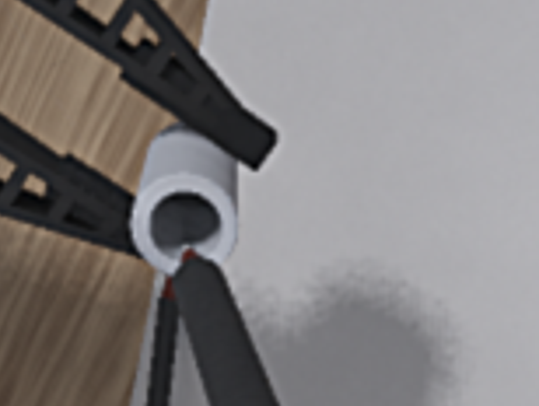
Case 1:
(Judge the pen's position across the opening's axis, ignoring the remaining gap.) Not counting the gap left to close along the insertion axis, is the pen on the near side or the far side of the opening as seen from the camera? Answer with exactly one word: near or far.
far
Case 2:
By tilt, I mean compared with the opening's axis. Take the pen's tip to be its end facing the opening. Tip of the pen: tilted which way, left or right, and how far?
8° to the left
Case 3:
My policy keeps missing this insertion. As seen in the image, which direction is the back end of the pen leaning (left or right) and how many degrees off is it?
Right, 8 degrees
